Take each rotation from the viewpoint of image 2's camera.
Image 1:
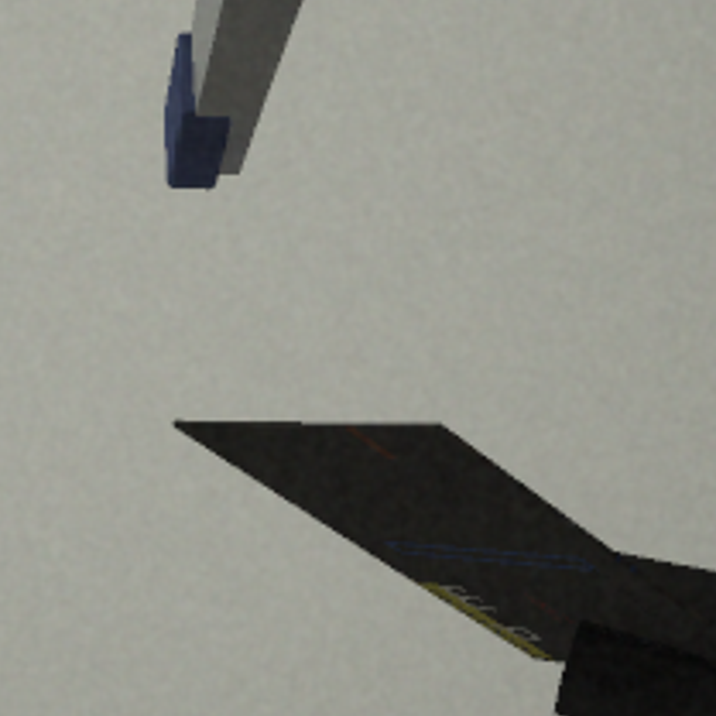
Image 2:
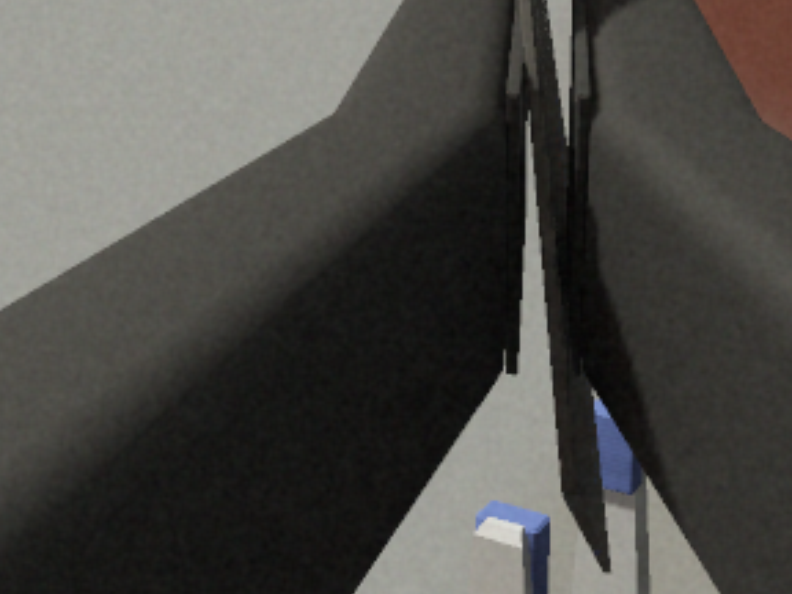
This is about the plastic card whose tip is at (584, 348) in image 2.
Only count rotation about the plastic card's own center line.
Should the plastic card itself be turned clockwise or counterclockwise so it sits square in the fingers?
Clockwise
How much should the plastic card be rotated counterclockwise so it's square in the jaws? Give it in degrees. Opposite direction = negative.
-6.0
